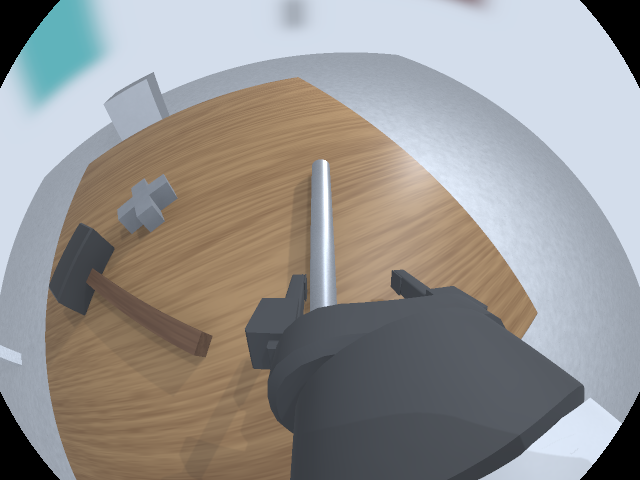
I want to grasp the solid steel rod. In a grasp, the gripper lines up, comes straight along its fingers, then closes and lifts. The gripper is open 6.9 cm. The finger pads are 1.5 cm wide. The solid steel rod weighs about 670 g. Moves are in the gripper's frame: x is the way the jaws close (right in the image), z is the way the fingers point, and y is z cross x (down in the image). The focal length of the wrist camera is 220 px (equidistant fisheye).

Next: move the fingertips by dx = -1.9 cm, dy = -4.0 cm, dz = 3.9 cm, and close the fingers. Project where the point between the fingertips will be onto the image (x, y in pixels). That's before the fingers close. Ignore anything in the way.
[323, 227]

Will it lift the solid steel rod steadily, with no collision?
No

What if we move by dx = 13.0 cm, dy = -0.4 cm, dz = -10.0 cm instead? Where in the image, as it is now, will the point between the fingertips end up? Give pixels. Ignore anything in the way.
[561, 300]

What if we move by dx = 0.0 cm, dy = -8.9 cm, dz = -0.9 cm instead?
[350, 165]

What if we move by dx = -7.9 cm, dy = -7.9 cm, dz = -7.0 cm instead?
[203, 169]

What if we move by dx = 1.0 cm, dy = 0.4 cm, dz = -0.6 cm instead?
[364, 288]

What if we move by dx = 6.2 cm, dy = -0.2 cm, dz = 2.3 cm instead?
[409, 266]

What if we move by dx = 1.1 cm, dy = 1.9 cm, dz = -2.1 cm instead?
[368, 312]
